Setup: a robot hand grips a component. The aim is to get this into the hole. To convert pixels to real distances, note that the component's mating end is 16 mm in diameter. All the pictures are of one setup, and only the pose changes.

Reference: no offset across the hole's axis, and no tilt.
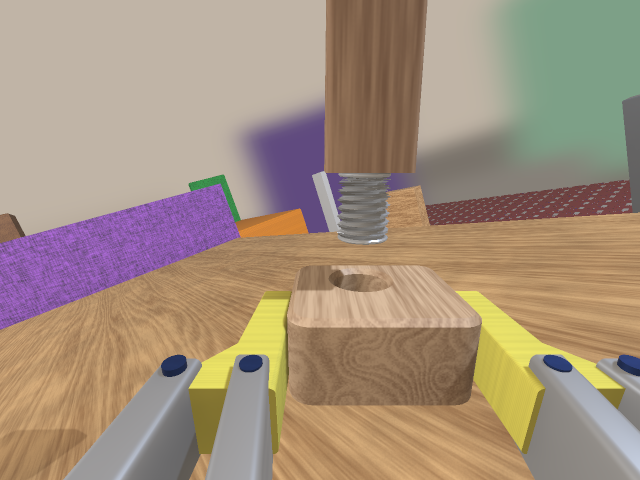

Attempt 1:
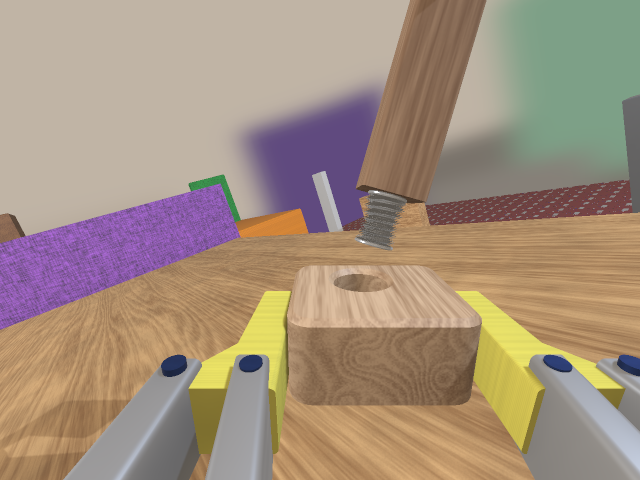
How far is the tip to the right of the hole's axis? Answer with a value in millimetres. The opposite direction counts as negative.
+3.9
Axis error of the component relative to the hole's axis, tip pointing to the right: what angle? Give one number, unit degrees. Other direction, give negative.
-13.6
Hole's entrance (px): [360, 278]
